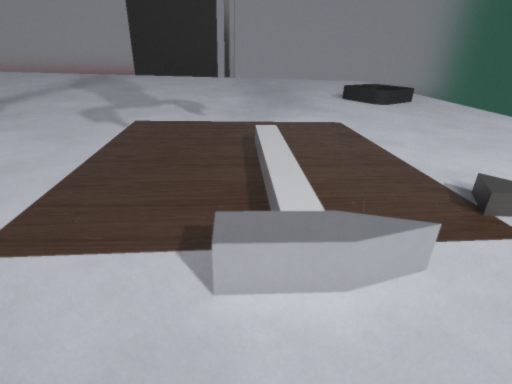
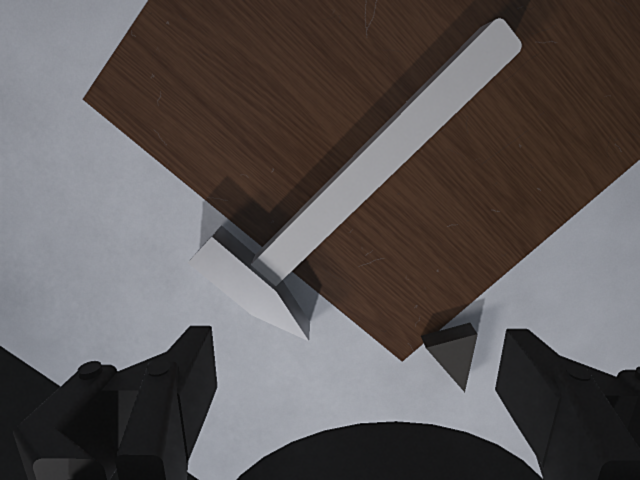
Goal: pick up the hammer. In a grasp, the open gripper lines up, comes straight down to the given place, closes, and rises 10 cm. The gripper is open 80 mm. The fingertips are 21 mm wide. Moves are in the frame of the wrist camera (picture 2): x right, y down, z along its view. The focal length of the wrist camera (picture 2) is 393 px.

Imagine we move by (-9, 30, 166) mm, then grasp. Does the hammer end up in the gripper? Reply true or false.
false
